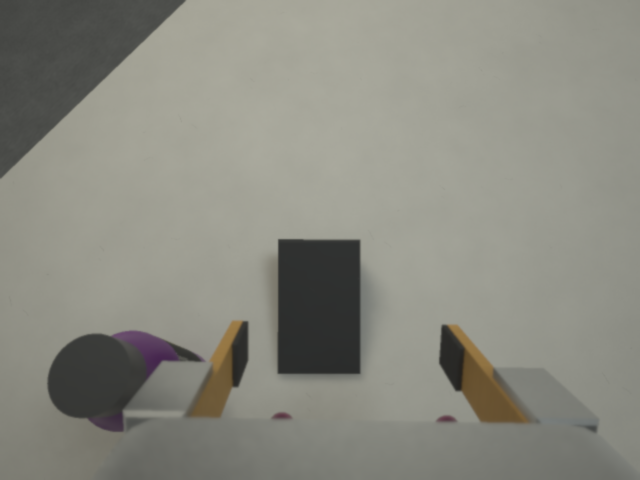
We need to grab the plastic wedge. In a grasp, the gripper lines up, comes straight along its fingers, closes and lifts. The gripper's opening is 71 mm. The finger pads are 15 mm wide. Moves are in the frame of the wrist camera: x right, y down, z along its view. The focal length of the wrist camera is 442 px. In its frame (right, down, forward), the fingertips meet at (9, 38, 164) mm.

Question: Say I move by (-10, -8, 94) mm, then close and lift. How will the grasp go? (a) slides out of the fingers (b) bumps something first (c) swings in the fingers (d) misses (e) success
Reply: e
